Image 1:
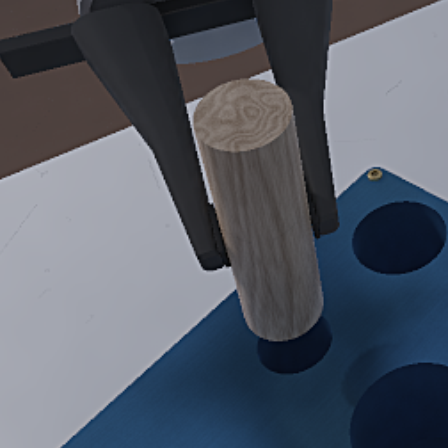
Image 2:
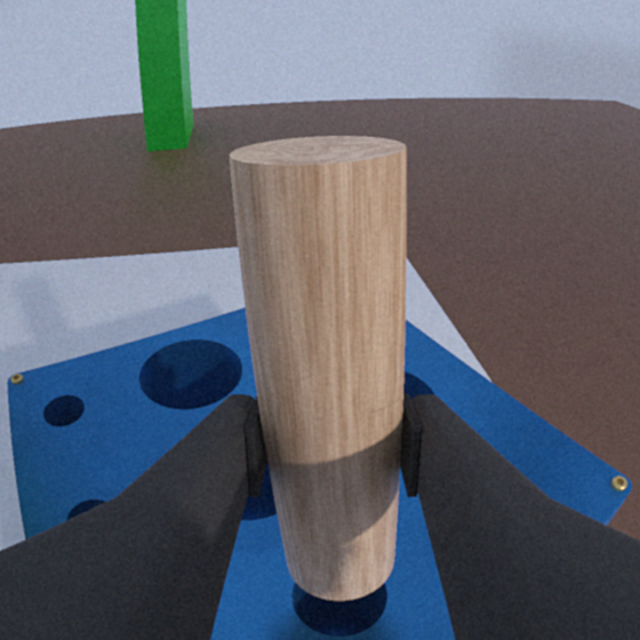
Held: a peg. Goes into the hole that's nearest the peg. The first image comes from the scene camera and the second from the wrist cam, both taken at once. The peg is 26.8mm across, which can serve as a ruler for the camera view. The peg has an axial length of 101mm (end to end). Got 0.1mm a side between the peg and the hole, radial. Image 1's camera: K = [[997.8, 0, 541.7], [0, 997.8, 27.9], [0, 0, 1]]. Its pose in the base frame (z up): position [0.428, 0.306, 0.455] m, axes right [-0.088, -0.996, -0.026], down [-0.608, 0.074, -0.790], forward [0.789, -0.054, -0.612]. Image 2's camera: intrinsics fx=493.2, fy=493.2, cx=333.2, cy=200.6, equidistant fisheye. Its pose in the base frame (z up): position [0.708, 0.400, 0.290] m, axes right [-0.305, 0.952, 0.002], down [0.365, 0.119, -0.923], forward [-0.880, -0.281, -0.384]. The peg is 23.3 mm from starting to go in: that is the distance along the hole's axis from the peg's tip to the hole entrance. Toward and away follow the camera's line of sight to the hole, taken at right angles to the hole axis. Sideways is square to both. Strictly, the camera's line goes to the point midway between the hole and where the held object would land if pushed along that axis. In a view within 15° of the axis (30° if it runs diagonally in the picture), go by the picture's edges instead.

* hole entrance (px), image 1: [294, 341]
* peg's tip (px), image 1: [284, 305]
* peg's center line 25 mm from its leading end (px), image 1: [275, 265]
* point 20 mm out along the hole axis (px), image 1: [284, 307]
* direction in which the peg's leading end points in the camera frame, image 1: [-0.06, 0.72, 0.69]
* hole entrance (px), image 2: [339, 595]
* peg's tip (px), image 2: [340, 557]
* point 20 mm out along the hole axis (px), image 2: [340, 568]
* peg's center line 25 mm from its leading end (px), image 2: [336, 497]
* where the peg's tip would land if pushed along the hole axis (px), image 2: [339, 589]
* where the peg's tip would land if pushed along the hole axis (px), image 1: [295, 345]

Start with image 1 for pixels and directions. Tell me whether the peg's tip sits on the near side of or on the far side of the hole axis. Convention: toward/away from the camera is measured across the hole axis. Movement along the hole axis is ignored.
near side

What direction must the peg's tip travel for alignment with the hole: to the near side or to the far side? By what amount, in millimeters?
2.0 mm to the far side

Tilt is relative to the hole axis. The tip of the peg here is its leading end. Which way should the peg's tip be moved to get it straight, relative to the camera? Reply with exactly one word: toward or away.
toward

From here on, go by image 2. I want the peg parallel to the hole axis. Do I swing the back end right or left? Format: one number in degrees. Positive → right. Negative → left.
2.7

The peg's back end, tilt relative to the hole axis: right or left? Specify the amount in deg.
2.7° left
